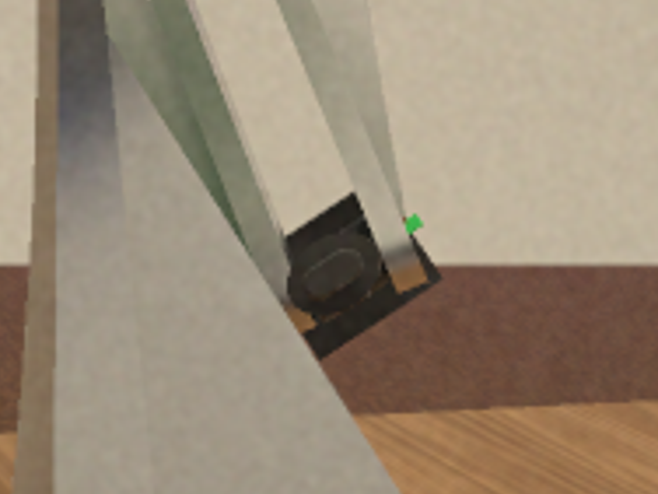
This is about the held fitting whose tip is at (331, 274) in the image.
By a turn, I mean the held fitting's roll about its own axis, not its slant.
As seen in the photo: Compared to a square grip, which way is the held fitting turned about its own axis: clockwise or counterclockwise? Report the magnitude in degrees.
Counterclockwise, 12 deg
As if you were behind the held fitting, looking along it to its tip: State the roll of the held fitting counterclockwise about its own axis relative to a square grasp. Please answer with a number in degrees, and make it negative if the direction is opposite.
-12
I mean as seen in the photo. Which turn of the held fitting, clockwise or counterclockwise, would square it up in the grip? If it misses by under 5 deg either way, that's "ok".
Clockwise
